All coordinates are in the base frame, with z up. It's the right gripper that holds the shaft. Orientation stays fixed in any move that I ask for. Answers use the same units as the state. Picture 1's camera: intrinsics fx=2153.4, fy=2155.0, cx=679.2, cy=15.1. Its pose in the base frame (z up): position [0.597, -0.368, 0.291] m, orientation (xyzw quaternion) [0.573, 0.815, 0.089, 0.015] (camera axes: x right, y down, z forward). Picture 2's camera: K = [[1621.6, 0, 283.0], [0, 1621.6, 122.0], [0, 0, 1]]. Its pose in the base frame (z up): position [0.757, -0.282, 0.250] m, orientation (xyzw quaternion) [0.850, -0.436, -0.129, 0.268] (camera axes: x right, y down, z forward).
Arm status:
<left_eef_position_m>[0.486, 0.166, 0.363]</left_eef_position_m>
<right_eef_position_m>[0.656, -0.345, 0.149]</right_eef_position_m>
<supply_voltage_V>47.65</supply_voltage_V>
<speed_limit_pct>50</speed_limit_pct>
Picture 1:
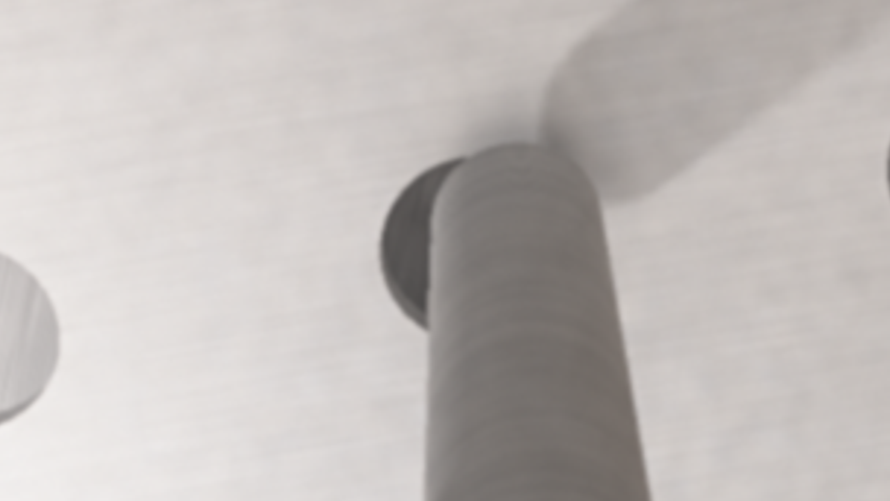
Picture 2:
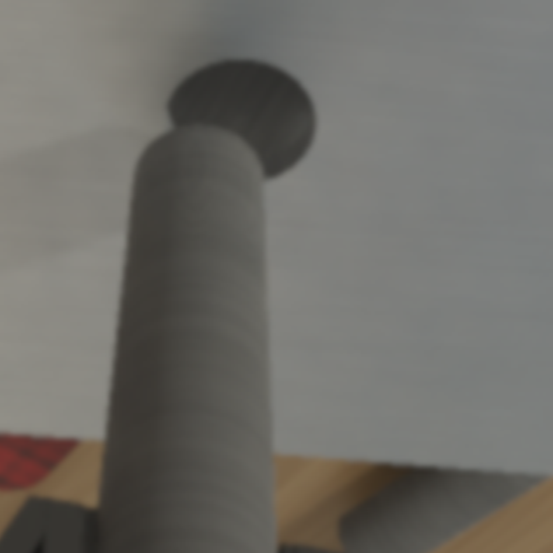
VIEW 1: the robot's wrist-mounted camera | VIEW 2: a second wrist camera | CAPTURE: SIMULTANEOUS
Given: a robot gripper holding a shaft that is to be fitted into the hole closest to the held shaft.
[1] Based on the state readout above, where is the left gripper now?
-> [0.486, 0.166, 0.363]
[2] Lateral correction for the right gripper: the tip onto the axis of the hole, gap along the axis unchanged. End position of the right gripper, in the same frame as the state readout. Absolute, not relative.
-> [0.662, -0.347, 0.149]
